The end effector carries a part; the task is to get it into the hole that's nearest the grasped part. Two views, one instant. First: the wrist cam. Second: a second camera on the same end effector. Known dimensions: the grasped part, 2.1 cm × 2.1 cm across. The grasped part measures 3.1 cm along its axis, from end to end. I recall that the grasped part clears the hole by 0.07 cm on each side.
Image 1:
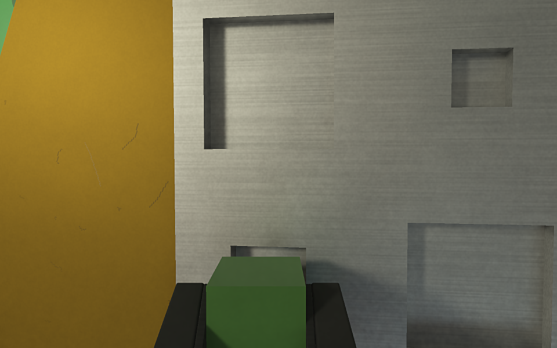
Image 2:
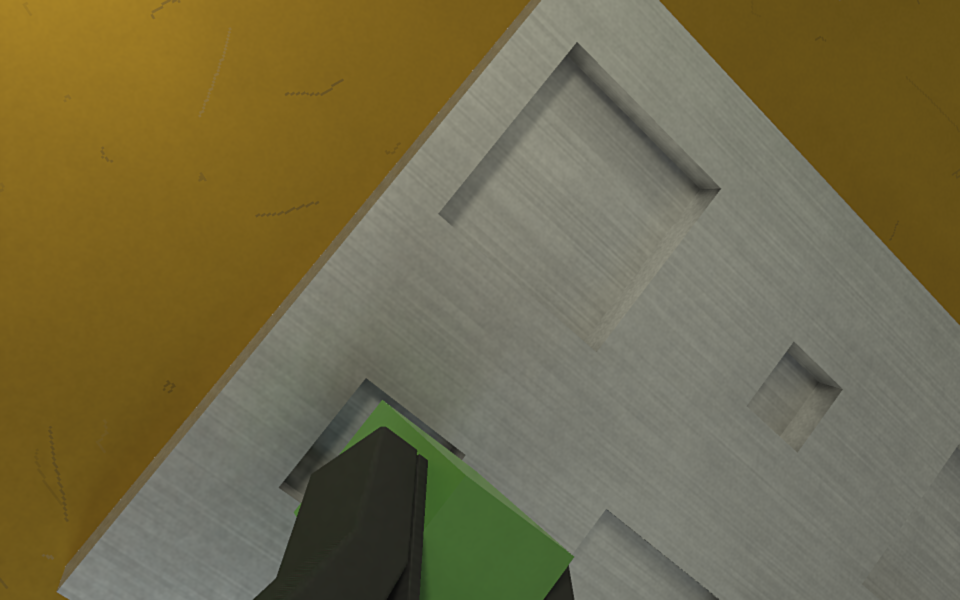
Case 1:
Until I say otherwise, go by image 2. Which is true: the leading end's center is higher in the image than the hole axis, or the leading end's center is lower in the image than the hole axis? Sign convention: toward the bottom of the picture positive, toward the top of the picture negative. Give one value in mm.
0.0

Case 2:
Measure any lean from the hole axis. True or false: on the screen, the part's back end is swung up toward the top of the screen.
False

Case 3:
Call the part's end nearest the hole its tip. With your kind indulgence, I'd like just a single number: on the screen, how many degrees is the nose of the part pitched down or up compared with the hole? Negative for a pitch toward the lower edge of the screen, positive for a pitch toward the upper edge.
+5°
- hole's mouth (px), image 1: [267, 284]
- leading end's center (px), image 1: [261, 294]
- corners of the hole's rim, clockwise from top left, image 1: [230, 245], [306, 247], [306, 324], [230, 320]
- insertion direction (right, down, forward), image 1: [0.16, -0.05, 0.99]
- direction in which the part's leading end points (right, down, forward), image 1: [0.00, -0.04, 1.00]
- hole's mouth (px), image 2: [375, 470]
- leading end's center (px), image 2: [388, 490]
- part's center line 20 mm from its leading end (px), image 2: [437, 546]
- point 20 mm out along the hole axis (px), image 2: [401, 509]
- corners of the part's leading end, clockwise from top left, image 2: [382, 399], [475, 470], [394, 576], [293, 512]
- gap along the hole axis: 10.7 mm
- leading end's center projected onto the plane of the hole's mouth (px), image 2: [375, 470]
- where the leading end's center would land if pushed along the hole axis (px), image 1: [267, 284]
